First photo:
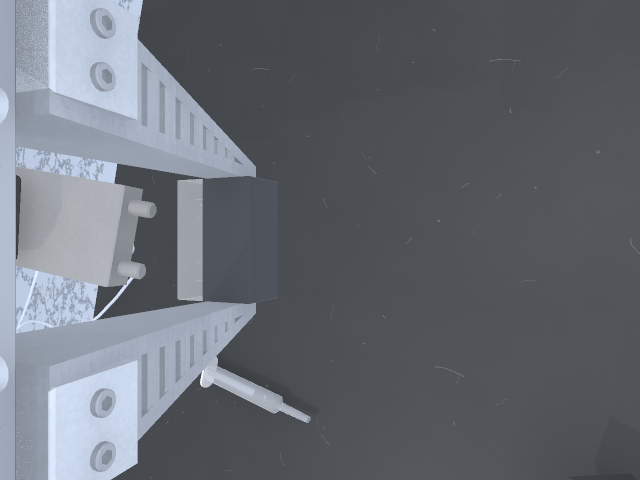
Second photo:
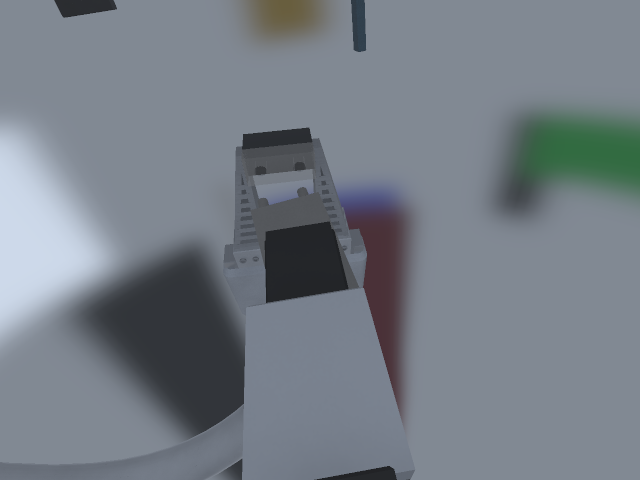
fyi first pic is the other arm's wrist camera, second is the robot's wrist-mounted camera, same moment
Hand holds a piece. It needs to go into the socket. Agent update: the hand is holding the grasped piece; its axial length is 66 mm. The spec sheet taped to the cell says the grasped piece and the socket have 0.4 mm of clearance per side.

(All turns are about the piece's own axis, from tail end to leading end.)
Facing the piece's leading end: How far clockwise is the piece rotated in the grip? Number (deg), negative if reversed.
1
